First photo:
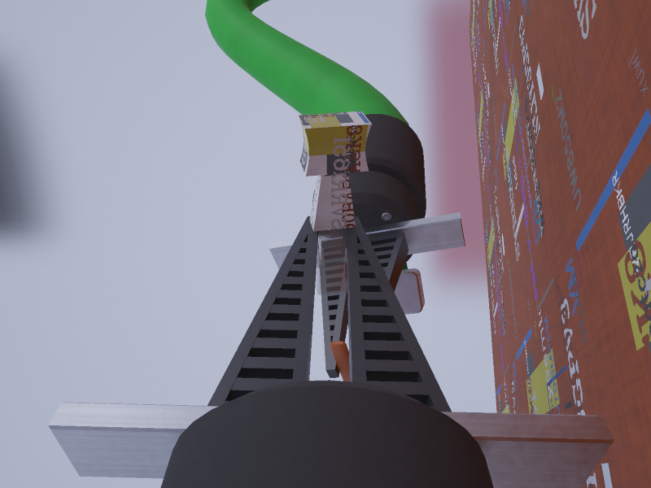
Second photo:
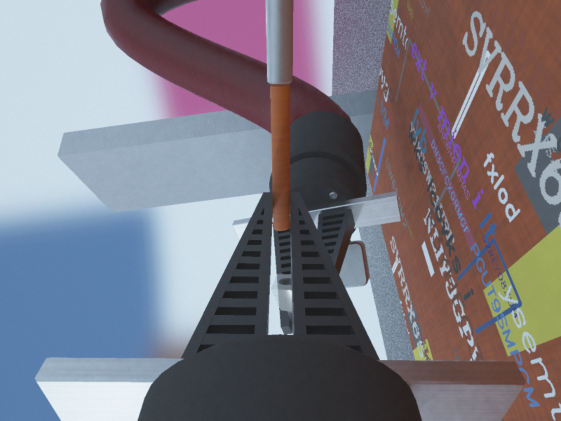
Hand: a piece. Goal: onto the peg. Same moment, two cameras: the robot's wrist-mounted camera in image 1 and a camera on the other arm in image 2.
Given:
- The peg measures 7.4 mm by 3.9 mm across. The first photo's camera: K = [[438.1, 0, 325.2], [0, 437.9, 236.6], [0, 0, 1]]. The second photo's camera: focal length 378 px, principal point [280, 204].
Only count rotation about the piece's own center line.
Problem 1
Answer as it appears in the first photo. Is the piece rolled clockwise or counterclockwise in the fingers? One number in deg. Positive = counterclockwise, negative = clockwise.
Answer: 13.1
